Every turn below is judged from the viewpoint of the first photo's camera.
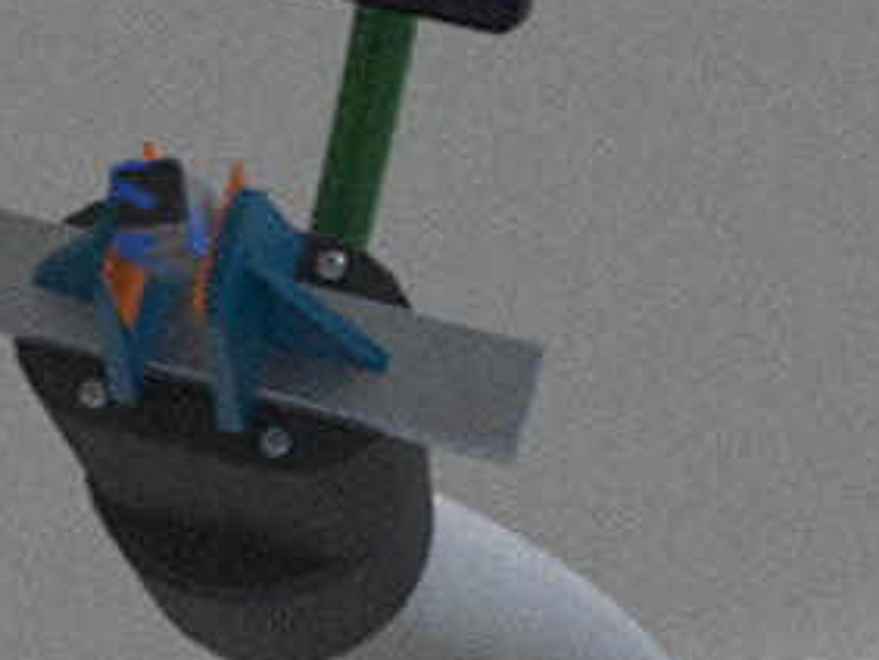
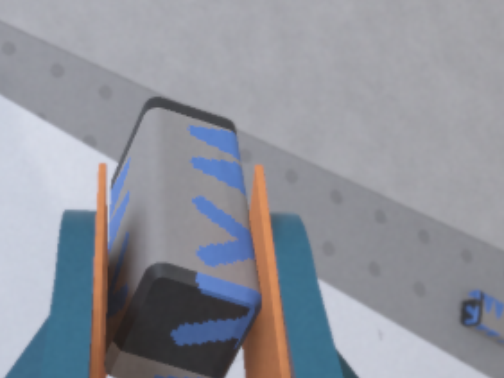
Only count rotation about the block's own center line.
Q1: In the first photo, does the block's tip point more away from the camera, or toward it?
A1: toward

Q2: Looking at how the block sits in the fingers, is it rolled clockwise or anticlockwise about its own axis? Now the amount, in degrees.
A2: 20° anticlockwise

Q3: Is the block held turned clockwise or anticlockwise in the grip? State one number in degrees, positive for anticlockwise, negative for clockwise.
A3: 20
